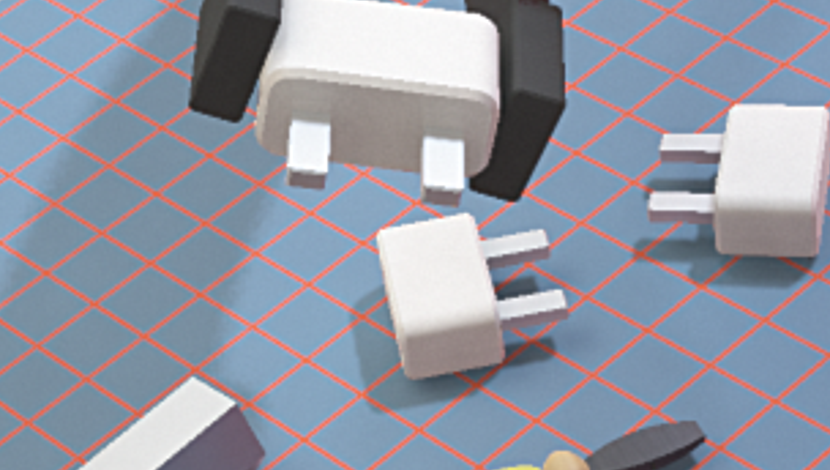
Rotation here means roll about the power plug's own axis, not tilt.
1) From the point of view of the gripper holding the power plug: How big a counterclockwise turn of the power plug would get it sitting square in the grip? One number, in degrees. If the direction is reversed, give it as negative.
11

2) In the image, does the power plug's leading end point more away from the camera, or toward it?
toward

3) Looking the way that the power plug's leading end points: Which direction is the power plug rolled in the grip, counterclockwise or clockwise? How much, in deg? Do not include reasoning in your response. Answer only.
11° clockwise
